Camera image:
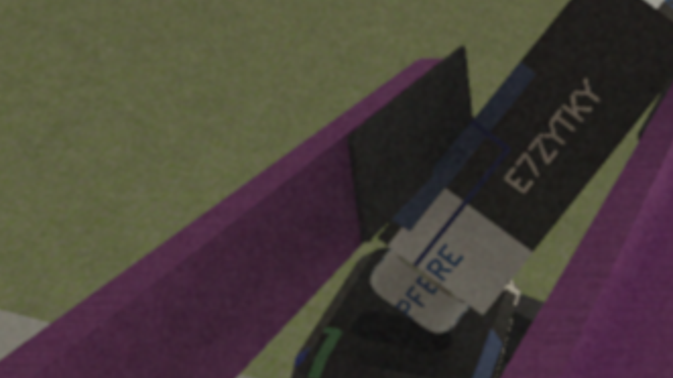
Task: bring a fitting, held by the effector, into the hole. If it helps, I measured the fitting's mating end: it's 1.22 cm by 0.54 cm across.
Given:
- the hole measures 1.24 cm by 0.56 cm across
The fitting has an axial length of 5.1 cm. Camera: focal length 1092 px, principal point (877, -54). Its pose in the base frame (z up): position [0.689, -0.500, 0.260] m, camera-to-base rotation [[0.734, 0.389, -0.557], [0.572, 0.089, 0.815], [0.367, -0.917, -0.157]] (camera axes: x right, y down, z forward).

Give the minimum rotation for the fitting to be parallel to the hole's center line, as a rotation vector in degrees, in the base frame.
[15, -16, 0]

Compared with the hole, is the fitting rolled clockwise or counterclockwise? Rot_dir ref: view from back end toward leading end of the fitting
Clockwise

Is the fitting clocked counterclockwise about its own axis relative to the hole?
No

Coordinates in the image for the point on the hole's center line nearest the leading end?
(410, 301)

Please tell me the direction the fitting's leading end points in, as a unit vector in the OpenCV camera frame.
[-0.63, 0.76, 0.12]

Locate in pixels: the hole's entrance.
(402, 330)

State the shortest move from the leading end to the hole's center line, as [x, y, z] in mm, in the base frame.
[0.0, -0.1, 0.0]

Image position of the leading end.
(411, 301)

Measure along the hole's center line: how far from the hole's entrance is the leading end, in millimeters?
4.2 mm

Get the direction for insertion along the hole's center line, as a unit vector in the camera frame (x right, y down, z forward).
[-0.31, 0.93, 0.19]

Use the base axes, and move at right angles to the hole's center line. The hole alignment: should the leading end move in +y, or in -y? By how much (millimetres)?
0.1 mm -y

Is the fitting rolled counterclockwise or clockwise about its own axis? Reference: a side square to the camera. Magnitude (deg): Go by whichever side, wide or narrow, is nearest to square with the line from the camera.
1° clockwise

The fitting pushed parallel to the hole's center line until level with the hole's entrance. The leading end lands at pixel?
(403, 330)

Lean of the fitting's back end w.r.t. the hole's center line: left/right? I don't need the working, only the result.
Right

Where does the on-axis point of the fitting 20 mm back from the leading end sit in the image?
(505, 184)

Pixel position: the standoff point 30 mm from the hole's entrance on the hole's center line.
(458, 116)

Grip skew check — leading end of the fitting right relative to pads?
No

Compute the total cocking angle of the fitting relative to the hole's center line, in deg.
22
